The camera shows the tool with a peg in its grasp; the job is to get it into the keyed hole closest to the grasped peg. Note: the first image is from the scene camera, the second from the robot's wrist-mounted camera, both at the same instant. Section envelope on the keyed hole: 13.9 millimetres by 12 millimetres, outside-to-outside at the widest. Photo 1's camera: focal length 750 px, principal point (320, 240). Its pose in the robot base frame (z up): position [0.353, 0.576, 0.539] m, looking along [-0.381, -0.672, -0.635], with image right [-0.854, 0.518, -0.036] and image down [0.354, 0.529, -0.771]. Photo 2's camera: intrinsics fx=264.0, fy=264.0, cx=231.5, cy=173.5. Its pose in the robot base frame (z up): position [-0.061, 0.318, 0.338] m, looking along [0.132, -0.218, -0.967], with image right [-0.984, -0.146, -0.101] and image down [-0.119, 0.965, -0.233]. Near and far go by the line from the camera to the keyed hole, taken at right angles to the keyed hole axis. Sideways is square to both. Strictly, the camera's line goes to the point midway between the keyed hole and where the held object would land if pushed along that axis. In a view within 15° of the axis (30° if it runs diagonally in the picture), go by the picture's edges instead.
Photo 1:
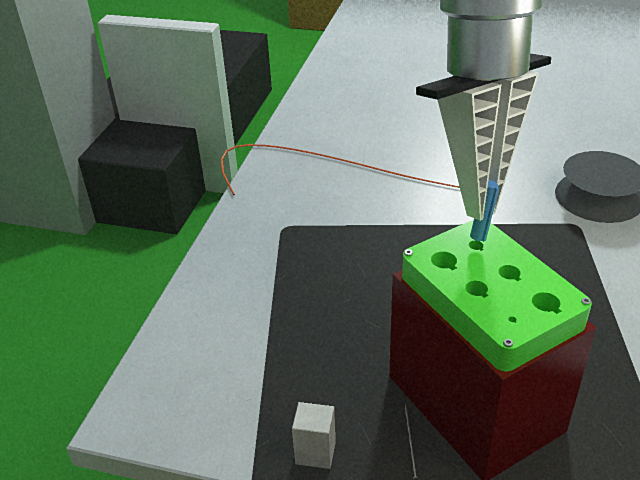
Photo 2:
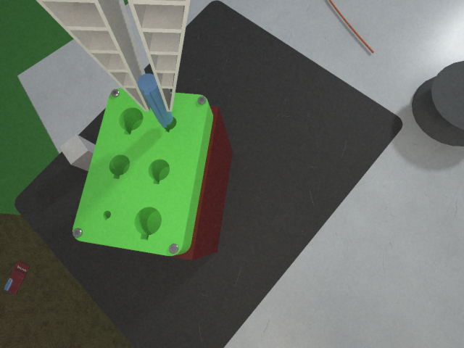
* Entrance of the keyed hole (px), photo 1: (476, 245)
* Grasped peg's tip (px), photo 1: (477, 236)
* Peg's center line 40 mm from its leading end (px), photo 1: (487, 193)
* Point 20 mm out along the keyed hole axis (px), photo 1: (478, 225)
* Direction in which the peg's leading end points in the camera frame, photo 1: [-0.08, 0.82, 0.57]
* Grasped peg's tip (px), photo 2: (165, 118)
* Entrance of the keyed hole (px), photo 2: (169, 122)
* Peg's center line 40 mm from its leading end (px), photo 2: (151, 90)
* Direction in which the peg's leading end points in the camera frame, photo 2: [-0.04, 0.22, 0.97]
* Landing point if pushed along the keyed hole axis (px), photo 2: (169, 122)
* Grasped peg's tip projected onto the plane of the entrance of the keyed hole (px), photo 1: (476, 245)
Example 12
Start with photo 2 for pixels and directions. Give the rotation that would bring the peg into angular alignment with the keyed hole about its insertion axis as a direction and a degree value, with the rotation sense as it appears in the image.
clockwise 8.6 deg
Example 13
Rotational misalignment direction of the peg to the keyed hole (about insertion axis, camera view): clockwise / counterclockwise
counterclockwise
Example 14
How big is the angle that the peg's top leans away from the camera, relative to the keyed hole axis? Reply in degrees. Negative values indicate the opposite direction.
-5.7
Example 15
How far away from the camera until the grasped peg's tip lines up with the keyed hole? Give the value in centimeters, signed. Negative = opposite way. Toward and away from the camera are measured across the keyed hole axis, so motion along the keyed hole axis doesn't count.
0.01
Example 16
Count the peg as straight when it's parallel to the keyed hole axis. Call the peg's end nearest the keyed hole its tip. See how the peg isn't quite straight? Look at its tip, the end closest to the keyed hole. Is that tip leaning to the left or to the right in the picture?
Left
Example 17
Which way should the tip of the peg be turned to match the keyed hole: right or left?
Right
